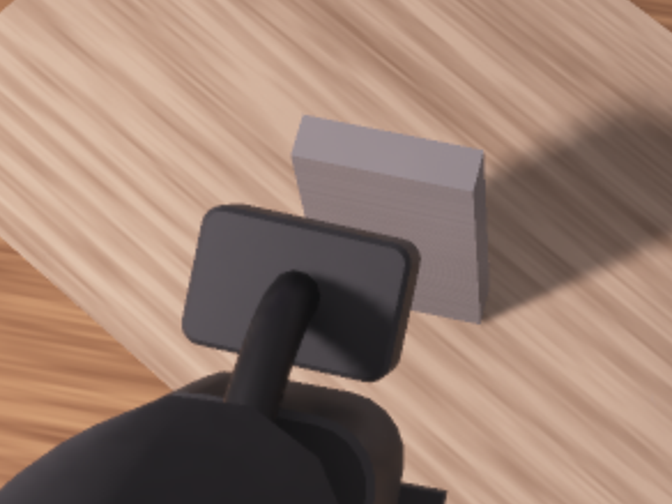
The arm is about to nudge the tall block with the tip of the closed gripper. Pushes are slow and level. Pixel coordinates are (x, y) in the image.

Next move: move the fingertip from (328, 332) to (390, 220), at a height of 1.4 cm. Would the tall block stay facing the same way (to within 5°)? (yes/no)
no
